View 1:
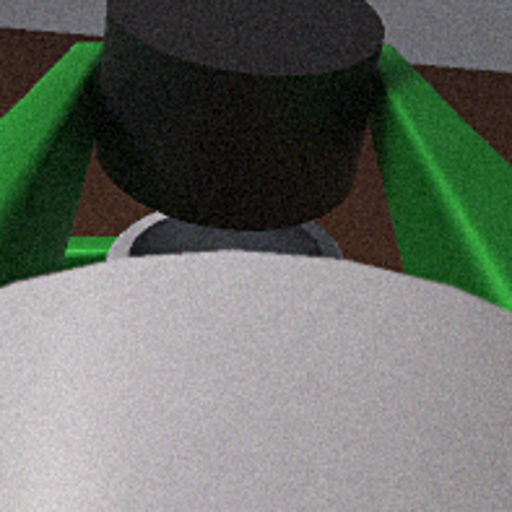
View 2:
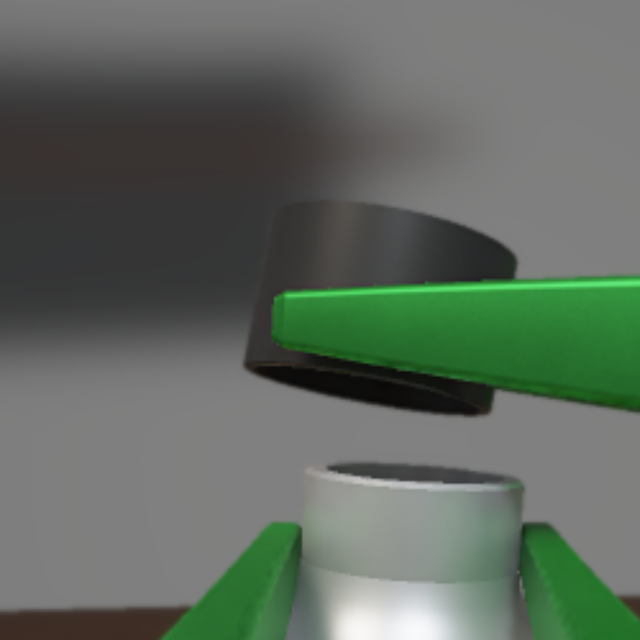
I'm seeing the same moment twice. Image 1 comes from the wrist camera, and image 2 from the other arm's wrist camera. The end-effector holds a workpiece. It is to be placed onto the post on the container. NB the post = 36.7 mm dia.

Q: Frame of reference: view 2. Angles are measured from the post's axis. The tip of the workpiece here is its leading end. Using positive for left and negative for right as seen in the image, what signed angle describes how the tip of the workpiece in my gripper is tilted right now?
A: 6.8°
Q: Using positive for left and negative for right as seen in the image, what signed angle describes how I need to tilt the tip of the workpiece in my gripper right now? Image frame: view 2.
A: -6.8°
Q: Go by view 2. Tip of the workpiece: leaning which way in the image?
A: Left
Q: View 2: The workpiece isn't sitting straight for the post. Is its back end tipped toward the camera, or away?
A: Away
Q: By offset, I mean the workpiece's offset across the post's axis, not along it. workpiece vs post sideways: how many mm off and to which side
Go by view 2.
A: 9 mm, left
